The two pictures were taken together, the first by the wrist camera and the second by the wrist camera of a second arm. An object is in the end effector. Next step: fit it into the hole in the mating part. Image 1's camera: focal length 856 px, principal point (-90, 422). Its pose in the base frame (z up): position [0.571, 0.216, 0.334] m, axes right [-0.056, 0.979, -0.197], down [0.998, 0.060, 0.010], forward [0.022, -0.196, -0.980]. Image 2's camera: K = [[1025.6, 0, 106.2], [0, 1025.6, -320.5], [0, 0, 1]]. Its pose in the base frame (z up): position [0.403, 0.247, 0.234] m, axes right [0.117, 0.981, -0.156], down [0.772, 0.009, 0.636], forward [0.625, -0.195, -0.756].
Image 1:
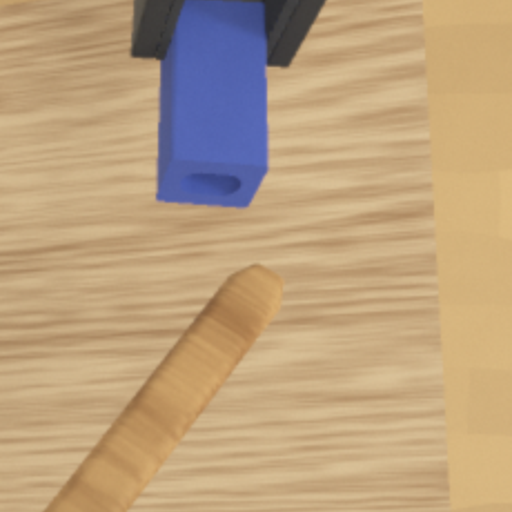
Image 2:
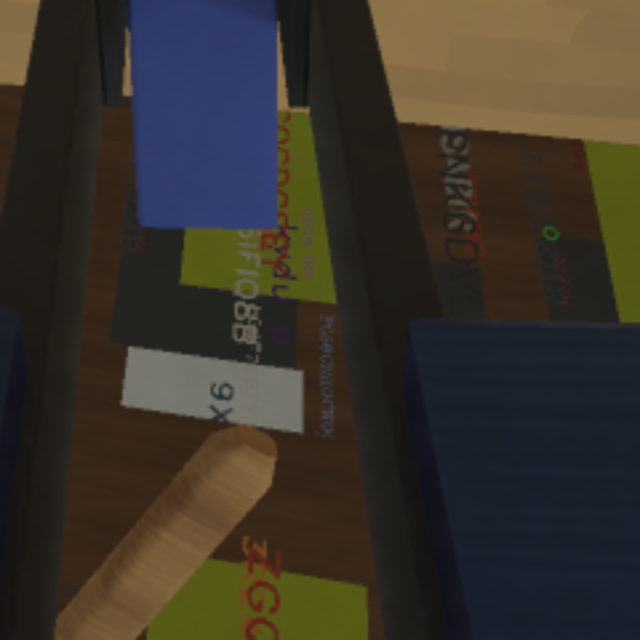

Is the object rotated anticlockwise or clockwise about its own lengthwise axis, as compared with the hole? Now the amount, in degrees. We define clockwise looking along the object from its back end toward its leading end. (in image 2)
Anticlockwise, 1°
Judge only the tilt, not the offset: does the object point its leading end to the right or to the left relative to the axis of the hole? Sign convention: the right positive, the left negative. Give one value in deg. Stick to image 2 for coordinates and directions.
32
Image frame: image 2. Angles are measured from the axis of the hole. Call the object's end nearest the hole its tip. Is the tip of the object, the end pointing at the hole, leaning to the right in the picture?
Yes
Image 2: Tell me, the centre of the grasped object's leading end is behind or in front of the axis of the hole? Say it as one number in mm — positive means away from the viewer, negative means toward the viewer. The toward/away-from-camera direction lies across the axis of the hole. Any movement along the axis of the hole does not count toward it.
-11.9
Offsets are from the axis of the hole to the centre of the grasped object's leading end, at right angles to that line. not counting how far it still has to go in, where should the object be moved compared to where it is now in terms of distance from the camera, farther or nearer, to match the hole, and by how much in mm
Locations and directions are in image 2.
farther, 11.9 mm
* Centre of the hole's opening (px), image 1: (210, 184)
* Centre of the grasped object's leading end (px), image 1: (267, 274)
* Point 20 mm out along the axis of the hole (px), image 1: (209, 284)
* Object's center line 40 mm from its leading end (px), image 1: (114, 473)
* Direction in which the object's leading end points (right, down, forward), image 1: [0.63, -0.73, 0.26]
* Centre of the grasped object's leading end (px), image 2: (257, 440)
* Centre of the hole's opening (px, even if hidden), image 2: (206, 189)
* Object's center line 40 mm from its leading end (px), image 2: (92, 632)
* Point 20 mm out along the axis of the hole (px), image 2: (210, 316)
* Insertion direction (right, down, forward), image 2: [-0.05, -0.96, -0.29]
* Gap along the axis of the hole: 24.8 mm
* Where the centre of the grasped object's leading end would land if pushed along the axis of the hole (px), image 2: (256, 273)
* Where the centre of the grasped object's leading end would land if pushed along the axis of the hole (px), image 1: (264, 140)
